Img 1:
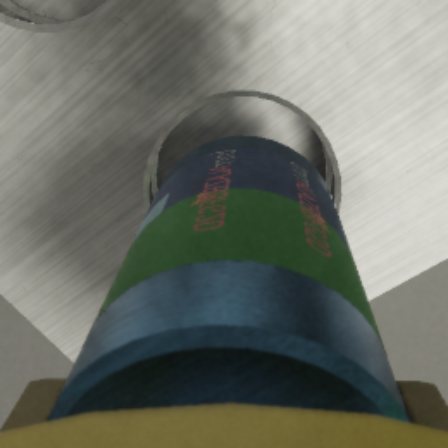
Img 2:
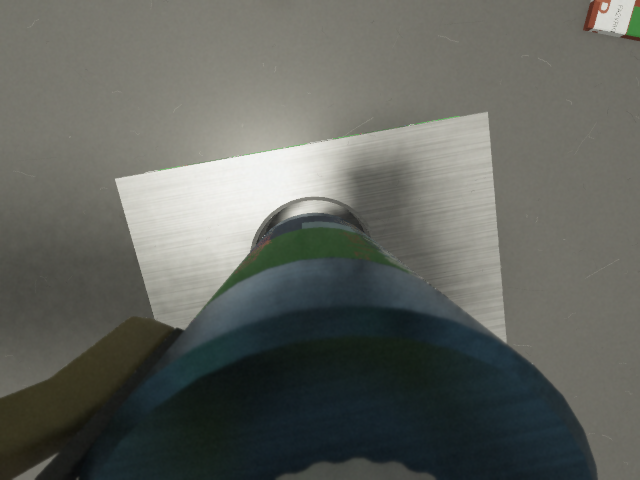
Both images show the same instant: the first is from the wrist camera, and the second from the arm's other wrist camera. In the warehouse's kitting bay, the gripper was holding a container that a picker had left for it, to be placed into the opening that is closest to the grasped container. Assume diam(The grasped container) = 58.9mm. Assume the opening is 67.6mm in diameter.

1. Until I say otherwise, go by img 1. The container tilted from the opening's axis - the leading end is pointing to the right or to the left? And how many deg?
Right, 2 deg
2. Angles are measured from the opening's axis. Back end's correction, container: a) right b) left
a
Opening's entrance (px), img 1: (241, 203)
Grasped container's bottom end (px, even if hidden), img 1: (242, 235)
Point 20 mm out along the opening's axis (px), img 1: (242, 223)
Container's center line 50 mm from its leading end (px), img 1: (238, 314)
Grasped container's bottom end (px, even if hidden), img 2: (315, 277)
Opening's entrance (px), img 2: (314, 262)
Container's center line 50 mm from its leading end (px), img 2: (320, 328)
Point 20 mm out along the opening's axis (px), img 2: (314, 271)
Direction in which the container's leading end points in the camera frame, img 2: [-0.06, -0.17, 0.98]
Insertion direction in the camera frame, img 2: [-0.02, -0.16, 0.99]
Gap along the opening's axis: 29 mm
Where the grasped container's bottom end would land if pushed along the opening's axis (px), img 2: (315, 261)
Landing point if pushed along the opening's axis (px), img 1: (241, 204)
